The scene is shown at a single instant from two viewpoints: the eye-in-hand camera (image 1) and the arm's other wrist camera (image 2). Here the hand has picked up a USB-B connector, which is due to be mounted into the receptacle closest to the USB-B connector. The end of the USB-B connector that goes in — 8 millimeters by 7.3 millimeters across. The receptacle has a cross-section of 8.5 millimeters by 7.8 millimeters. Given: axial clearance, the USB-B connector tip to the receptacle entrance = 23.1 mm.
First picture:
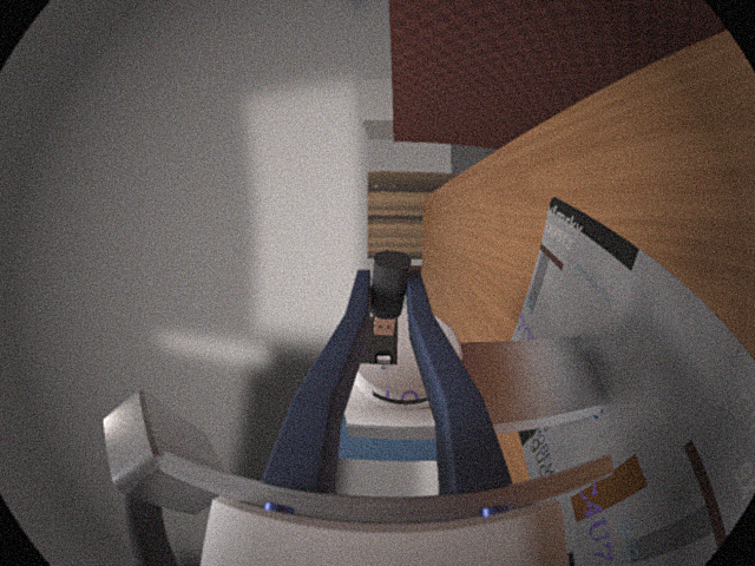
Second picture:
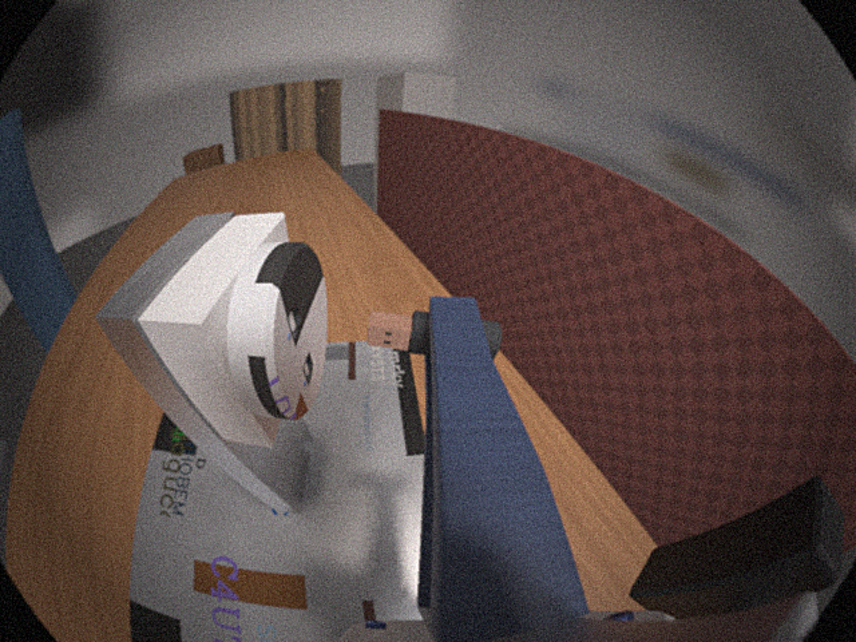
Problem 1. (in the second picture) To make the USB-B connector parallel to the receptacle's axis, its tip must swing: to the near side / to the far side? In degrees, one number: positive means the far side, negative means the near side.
3
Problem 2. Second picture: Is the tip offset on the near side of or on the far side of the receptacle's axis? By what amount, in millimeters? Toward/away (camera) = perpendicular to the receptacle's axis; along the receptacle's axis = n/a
0.7 mm to the near side
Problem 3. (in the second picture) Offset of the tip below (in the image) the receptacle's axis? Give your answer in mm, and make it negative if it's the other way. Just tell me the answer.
0.7
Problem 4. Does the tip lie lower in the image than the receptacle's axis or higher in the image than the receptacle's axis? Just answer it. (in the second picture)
lower
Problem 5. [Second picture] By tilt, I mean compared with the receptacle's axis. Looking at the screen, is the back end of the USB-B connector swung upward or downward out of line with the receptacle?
downward
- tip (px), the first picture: (383, 328)
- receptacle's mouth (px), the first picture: (383, 357)
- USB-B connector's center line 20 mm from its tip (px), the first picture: (387, 296)
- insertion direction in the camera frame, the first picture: [0.02, 0.78, 0.63]
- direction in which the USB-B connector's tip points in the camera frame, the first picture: [-0.07, 0.75, 0.66]
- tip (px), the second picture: (369, 326)
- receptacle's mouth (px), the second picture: (294, 320)
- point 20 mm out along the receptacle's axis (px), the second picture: (359, 323)
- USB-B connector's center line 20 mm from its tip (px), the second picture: (437, 335)
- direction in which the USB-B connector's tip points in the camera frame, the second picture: [-0.98, -0.13, -0.12]
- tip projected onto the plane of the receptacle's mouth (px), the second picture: (293, 323)
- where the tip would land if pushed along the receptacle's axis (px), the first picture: (383, 358)
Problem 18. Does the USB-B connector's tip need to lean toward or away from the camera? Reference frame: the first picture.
It needs to lean toward the camera.
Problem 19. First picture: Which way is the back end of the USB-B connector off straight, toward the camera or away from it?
Toward the camera, by 2°.
